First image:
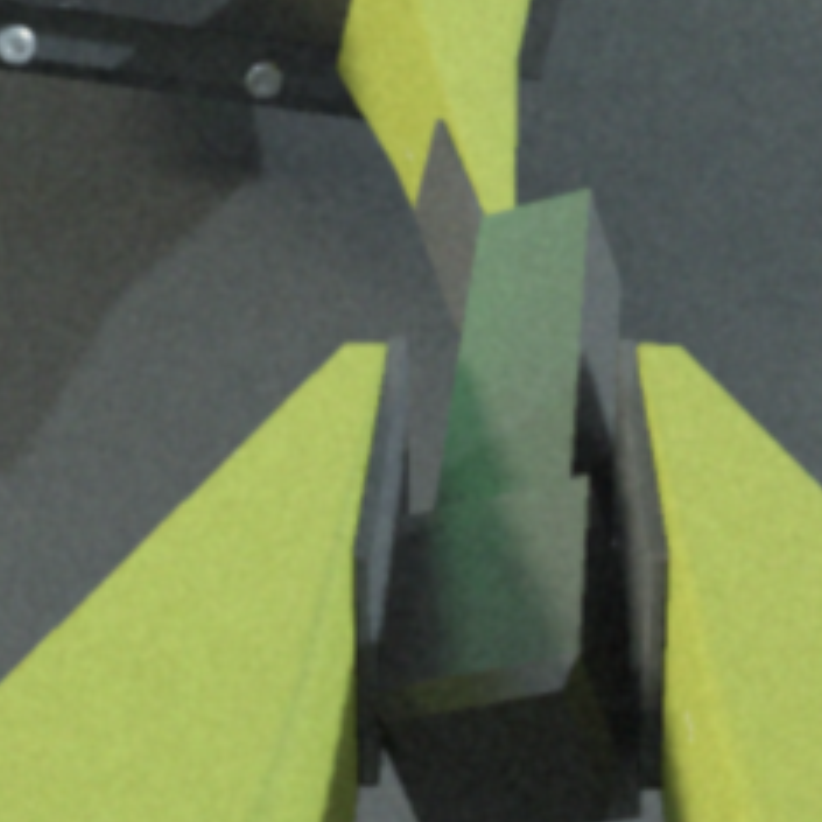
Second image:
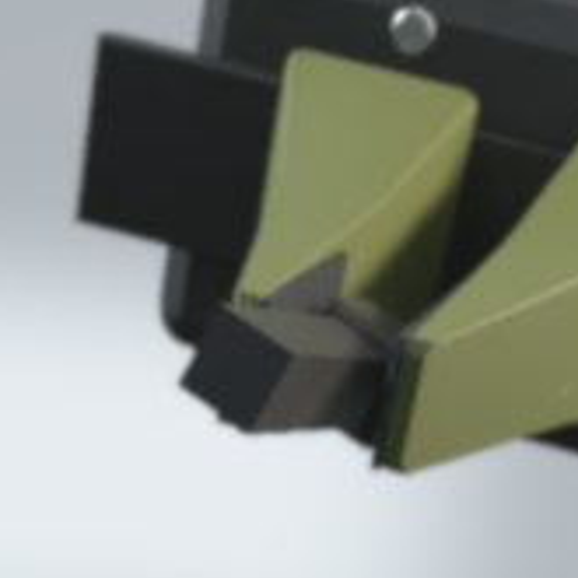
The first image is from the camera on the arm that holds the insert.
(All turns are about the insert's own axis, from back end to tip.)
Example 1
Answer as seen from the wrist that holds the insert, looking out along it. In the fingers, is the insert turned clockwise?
No
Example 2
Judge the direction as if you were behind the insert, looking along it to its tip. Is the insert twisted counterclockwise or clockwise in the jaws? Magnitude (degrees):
Counterclockwise, 18 degrees
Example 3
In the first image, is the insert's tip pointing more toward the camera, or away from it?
Away
